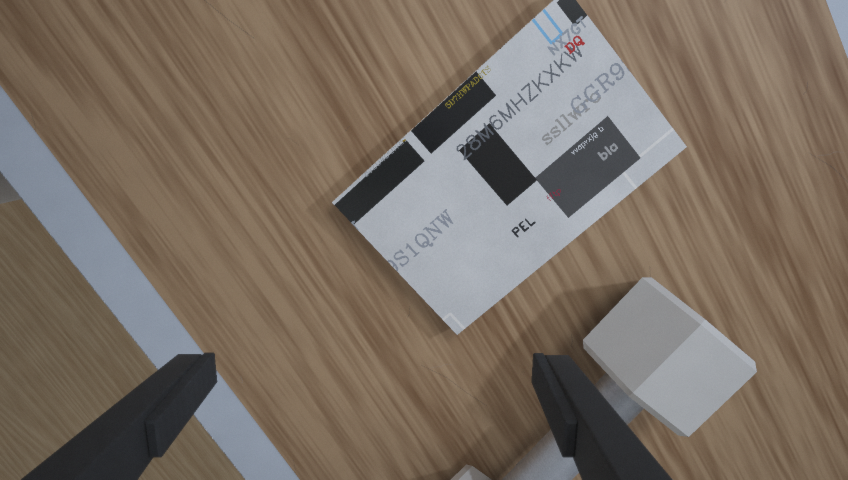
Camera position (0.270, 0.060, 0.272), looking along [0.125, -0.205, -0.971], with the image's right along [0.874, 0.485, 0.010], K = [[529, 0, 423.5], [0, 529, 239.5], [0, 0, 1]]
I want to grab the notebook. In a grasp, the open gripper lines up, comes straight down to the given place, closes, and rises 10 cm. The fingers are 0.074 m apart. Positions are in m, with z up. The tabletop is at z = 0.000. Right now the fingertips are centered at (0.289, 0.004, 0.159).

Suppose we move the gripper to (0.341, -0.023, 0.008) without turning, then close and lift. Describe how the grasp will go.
It slips out as the fingers close.
